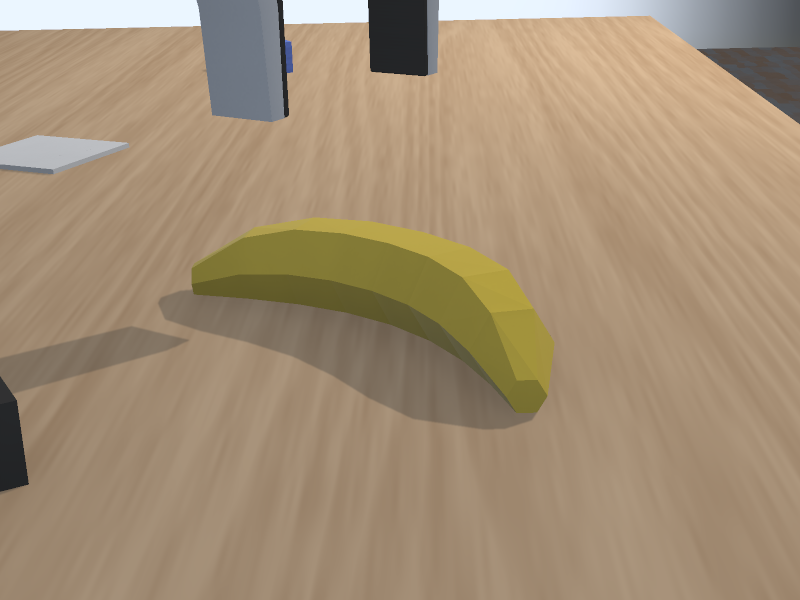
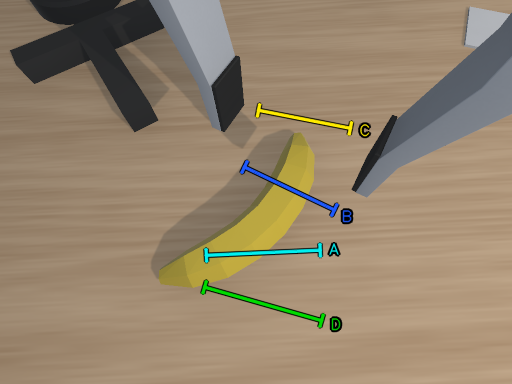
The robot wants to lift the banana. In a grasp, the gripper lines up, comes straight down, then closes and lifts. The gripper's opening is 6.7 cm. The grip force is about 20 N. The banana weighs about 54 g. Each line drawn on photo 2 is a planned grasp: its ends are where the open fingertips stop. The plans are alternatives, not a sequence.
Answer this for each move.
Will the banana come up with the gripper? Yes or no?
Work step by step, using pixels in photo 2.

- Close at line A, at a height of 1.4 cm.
Open fingertips: [206, 255] and [320, 250]
Way in: a finger hits the banana at [203, 245].
Answer: No

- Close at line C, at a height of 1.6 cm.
Open fingertips: [258, 110] and [350, 128]
Way in: clear.
Between the pads: nothing. They close 0.5 cm short of it.
Answer: No

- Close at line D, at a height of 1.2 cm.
Open fingertips: [204, 287] and [321, 320]
Way in: a finger hits the banana at [206, 267].
Answer: No
